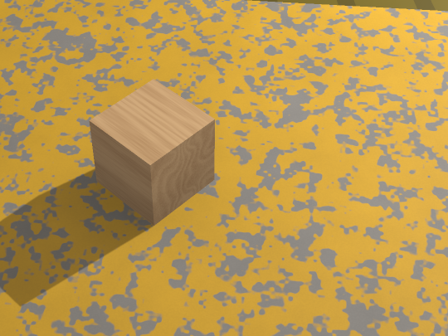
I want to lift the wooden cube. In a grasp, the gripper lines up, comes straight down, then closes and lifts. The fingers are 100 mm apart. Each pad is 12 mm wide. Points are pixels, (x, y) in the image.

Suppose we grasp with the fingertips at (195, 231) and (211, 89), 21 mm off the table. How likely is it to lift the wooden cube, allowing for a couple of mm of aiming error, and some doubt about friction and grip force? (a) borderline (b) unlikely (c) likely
b
